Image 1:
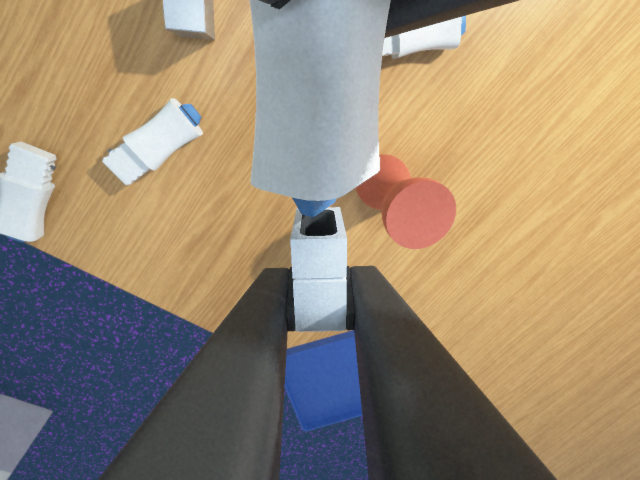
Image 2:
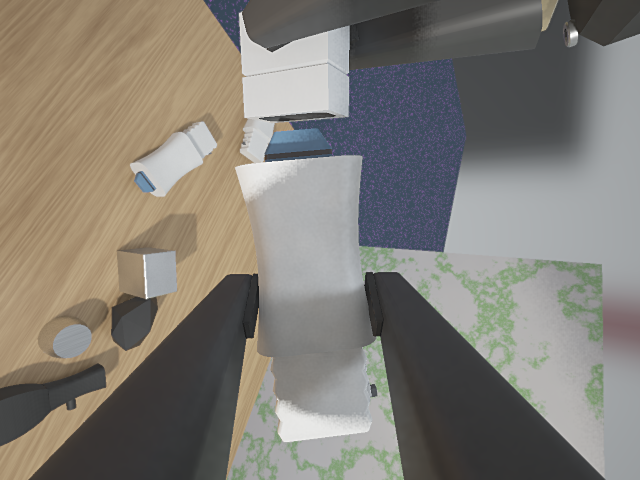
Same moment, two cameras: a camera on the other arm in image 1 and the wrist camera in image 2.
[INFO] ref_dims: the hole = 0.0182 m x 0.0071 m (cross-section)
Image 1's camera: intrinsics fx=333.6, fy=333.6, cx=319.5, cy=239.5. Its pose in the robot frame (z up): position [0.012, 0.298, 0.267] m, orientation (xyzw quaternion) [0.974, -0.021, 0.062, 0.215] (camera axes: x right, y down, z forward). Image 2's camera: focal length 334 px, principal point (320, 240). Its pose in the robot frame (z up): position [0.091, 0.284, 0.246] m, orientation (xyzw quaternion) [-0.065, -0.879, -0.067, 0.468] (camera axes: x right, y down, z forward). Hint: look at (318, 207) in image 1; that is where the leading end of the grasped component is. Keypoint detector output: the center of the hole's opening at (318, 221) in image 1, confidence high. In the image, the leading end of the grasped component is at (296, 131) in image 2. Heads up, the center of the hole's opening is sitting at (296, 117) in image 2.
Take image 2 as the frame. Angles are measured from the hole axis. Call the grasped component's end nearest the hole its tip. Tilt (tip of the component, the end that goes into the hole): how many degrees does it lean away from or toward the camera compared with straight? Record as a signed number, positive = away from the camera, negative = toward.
5.8°

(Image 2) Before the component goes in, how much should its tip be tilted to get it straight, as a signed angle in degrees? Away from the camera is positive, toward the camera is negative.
-5.8°

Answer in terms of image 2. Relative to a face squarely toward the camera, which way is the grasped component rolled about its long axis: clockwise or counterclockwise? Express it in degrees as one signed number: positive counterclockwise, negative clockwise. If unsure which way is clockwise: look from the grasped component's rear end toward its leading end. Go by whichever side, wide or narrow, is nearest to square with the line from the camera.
-0.4

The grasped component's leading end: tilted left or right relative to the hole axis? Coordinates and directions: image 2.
left

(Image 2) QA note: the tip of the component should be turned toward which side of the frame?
Right

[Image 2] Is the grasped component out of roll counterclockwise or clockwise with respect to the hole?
clockwise

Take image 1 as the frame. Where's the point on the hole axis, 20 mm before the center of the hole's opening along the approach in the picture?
(316, 133)

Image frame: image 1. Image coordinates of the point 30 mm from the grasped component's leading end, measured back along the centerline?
(322, 63)

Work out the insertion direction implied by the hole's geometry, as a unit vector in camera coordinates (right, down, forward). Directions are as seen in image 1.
[0.02, 0.93, 0.37]

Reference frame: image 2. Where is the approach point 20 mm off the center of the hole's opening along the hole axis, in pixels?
(298, 198)

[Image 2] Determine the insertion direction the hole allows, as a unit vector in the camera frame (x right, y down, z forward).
[-0.01, -0.98, -0.21]

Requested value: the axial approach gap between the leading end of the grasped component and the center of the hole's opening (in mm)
3.4 mm

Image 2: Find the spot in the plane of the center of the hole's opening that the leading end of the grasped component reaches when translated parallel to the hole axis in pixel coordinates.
(295, 117)

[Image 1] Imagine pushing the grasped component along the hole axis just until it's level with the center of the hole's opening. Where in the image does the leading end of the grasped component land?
(318, 220)

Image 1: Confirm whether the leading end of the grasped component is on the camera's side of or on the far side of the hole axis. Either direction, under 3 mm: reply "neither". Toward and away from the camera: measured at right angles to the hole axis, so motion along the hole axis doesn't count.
neither
